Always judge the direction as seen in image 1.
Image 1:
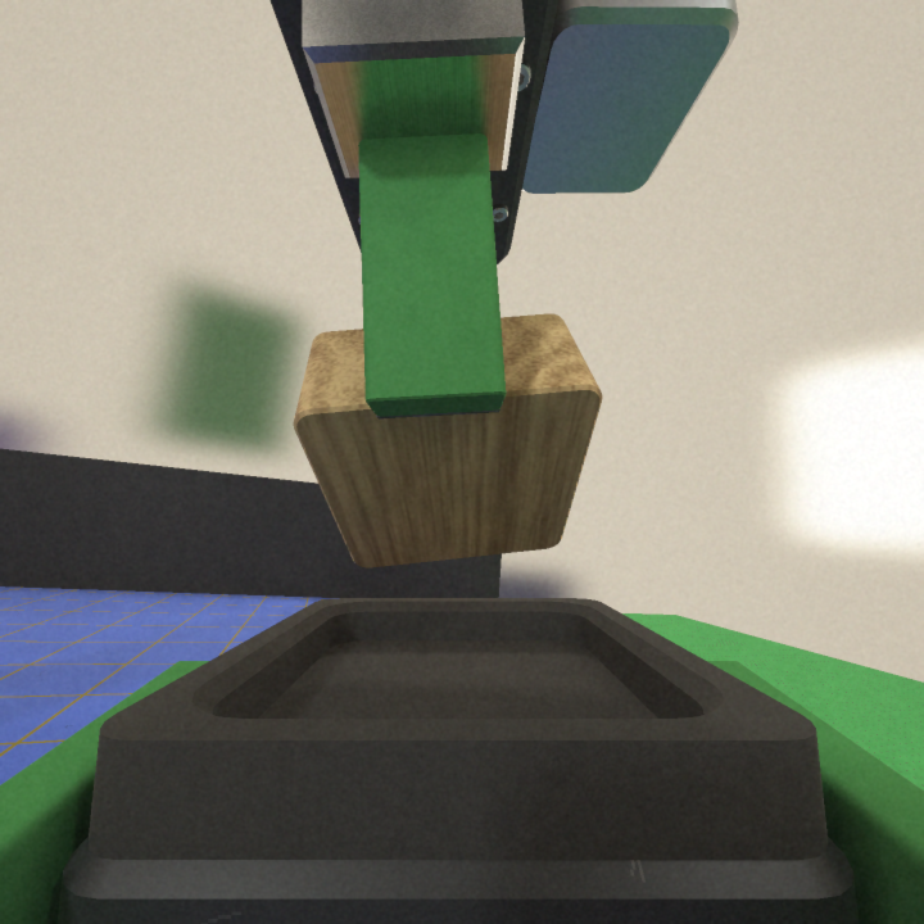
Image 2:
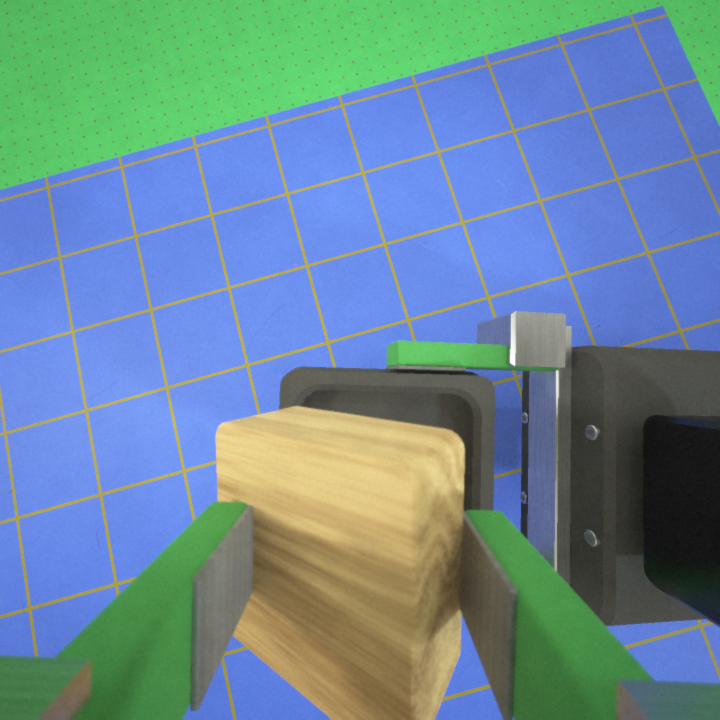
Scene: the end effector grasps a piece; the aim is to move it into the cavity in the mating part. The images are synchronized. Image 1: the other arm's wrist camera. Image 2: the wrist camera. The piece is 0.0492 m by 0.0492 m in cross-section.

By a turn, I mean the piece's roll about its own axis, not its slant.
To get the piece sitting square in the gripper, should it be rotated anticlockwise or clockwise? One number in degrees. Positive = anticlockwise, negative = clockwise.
+2
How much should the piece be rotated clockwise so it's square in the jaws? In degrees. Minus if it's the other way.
-2
